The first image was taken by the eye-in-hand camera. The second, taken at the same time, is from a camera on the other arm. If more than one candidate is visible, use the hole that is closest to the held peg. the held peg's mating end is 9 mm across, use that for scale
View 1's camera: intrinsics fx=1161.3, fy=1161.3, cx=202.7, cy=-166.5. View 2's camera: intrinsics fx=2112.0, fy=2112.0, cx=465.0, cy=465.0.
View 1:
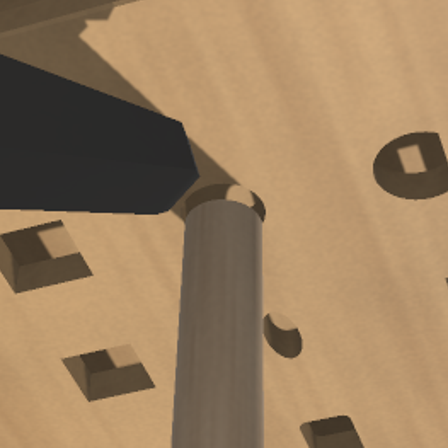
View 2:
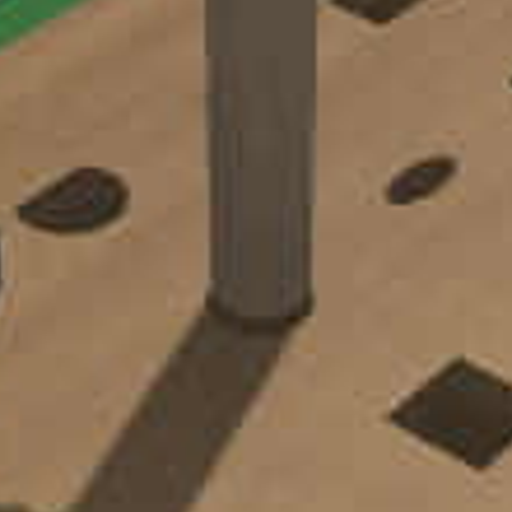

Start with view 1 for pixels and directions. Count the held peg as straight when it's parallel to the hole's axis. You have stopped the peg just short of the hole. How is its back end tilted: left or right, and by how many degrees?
Left, 2°

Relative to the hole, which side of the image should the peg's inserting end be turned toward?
Left
